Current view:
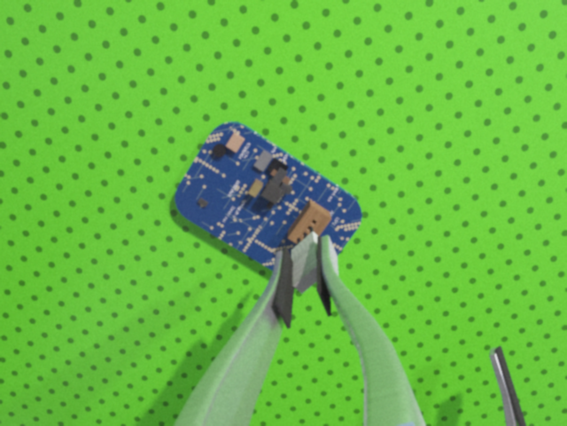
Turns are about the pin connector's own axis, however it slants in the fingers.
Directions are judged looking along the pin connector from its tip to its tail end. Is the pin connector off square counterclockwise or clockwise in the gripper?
Clockwise

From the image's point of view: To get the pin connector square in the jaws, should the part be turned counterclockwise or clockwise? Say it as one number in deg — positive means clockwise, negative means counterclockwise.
23.0

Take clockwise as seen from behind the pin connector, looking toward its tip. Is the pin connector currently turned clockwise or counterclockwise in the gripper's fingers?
Counterclockwise

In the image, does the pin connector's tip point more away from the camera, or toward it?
Away
